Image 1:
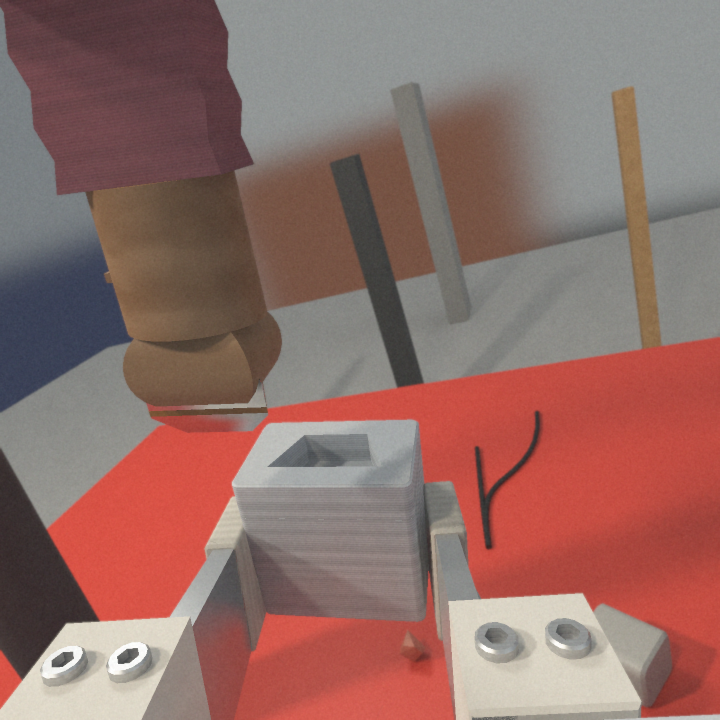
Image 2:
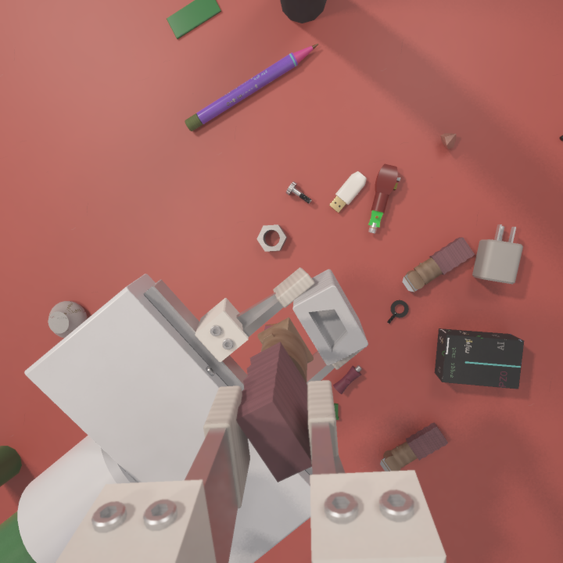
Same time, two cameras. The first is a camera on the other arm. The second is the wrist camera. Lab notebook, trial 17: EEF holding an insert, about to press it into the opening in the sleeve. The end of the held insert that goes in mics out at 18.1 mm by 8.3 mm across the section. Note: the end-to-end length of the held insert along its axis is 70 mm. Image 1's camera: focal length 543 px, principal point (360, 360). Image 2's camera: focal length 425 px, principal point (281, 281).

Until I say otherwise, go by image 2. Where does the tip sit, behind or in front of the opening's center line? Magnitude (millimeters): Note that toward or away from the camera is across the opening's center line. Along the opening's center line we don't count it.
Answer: in front, 2.8 mm

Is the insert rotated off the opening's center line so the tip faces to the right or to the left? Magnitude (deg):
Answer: 0 deg

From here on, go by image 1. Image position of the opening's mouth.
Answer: (329, 449)

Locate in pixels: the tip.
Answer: (225, 423)

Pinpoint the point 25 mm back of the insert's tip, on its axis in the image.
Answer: (182, 262)

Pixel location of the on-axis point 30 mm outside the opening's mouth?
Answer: (302, 294)

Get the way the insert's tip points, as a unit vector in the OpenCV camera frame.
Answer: [0.13, 0.90, 0.41]

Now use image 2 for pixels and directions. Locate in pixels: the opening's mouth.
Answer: (330, 326)

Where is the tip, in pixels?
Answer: (286, 335)

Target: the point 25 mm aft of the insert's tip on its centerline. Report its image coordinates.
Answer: (284, 362)

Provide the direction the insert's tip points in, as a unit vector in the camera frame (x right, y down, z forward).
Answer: [0.05, -0.25, 0.97]

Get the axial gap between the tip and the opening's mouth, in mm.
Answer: 15.2 mm

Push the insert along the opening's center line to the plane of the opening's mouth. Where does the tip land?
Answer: (288, 322)

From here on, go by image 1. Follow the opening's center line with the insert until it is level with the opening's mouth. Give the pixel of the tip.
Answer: (246, 502)

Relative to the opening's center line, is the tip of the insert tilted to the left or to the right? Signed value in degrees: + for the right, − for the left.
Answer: 0

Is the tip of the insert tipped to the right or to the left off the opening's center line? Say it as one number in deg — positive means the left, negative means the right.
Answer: 0

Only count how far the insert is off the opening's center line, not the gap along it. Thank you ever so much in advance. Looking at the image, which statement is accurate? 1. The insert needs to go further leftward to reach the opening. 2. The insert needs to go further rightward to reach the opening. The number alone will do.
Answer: 2
